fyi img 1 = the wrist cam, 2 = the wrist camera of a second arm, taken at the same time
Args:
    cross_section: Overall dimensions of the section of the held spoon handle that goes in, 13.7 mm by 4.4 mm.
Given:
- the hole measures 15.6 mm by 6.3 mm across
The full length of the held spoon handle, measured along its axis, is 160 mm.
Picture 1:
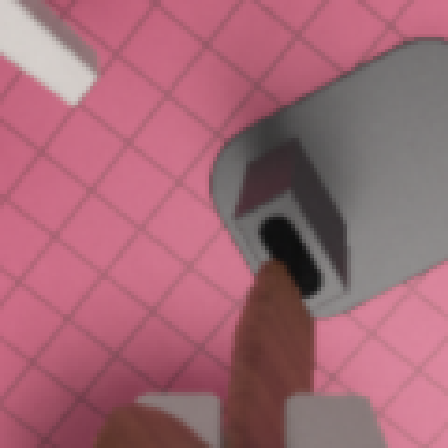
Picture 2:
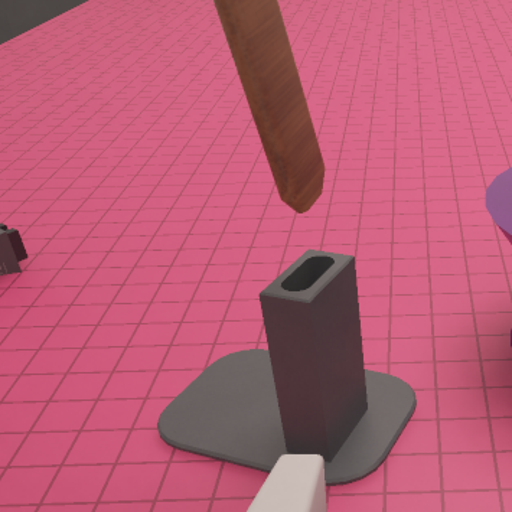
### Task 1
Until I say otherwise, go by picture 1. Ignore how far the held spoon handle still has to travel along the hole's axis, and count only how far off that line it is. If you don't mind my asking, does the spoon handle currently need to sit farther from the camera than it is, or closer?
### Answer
closer
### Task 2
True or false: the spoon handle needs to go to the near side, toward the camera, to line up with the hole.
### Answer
True
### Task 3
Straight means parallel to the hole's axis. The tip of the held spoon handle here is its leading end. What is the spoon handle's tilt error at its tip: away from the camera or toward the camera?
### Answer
The tip is off by 10.8° away from the camera.
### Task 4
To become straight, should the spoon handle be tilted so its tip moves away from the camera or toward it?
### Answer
It should be tilted so its tip moves toward the camera.
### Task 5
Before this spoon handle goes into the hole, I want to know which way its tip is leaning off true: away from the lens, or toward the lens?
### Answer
Away from the lens
